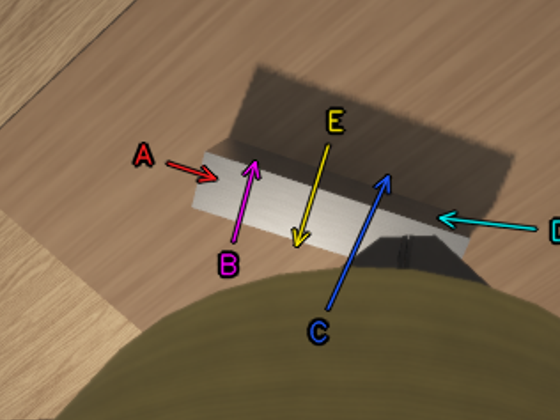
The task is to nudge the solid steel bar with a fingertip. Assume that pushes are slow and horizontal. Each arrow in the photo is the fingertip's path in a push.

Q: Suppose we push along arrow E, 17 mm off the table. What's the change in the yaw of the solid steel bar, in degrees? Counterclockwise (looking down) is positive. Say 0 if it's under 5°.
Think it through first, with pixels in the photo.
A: The push goes from [328, 145] to [296, 245].
In the photo, it goes mostly down.
The center of mass is at [338, 212]. Projected to the push's height, it's at [335, 216].
The push's line passes left of the center of mass.
Pushing down, left of the center of mass, turns it counterclockwise.
Answer: 35
